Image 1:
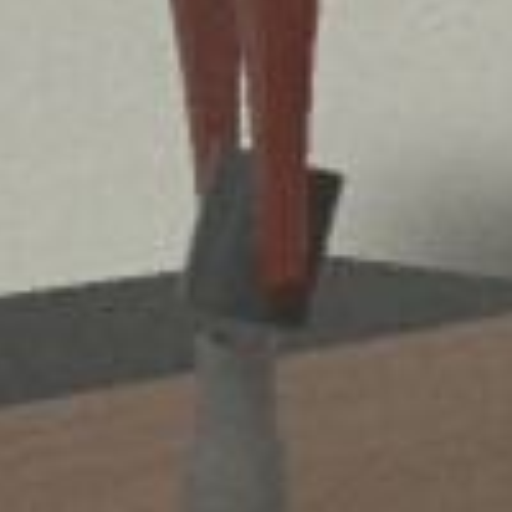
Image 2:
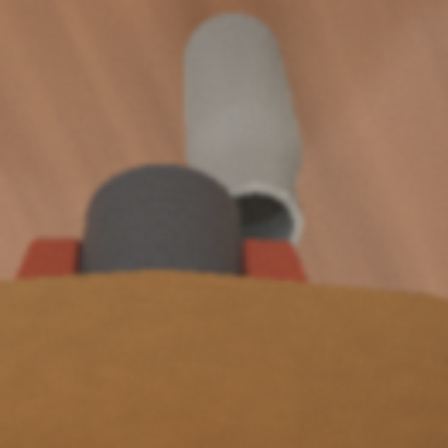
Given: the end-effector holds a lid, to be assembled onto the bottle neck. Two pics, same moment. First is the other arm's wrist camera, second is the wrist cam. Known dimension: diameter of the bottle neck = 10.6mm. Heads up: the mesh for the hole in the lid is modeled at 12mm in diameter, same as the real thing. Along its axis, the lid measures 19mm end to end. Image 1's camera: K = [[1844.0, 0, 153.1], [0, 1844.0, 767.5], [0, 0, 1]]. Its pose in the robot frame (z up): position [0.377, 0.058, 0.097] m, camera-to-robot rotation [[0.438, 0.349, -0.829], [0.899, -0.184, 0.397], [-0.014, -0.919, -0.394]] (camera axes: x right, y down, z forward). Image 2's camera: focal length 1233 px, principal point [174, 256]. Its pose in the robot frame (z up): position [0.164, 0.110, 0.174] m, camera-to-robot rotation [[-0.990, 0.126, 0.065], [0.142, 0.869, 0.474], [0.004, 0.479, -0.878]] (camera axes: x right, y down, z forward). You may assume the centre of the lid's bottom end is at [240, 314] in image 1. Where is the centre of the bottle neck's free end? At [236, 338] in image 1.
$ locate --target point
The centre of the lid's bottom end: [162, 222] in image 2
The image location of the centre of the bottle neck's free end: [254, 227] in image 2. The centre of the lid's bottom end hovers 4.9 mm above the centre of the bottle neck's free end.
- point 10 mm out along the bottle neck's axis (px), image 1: [237, 259]
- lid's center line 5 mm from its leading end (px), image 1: [251, 273]
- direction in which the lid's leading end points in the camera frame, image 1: [-0.24, 0.92, 0.32]
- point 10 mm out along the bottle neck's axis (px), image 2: [260, 272]
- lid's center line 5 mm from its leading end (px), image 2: [162, 255]
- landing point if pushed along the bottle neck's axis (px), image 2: [162, 202]
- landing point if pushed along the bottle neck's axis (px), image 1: [240, 353]
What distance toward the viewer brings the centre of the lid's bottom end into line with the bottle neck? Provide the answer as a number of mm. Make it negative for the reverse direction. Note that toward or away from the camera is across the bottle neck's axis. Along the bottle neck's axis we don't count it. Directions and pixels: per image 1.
-10.5
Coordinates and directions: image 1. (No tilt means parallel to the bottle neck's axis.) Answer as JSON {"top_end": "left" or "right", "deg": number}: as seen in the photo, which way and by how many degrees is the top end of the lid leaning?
{"top_end": "right", "deg": 14}
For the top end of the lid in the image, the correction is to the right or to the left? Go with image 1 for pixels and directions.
left
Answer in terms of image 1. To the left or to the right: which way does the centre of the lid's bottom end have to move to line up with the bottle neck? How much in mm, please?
left, 0.5 mm
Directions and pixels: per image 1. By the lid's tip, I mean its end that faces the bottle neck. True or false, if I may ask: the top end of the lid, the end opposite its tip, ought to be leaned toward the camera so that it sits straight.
True
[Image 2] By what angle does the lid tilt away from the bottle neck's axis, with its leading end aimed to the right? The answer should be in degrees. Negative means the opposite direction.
2
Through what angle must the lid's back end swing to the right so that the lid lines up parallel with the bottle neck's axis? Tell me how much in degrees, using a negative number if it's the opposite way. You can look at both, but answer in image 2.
2
